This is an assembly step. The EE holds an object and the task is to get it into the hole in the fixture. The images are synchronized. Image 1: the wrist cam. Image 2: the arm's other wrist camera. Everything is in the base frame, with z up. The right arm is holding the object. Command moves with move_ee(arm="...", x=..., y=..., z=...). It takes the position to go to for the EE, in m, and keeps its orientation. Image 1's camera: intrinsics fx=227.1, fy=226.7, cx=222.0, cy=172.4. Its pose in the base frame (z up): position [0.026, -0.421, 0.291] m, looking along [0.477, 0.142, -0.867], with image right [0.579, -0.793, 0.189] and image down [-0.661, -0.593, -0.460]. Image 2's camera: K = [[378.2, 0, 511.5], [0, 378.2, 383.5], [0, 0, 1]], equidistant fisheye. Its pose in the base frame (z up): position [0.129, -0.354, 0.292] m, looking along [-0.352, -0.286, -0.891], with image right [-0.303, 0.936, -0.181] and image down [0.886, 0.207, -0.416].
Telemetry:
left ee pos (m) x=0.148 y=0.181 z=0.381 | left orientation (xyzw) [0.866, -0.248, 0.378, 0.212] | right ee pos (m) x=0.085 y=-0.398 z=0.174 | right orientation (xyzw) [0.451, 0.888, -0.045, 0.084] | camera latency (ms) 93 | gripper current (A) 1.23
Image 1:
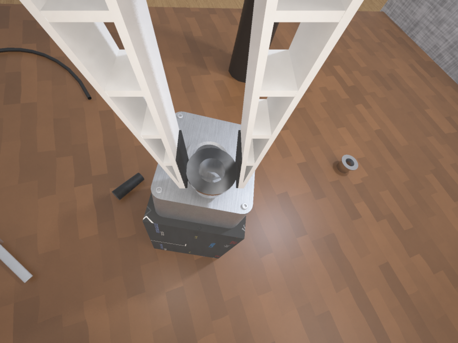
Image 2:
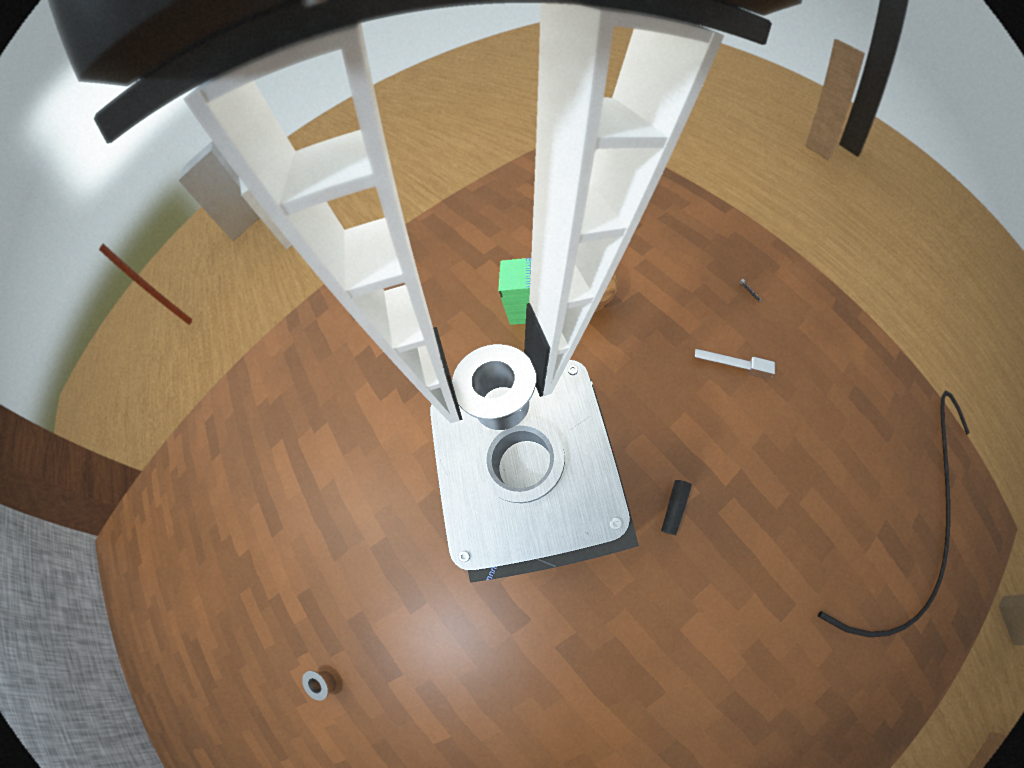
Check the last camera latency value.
93 ms
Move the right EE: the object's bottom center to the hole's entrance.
move_ee(arm="right", x=0.102, y=-0.386, z=0.171)
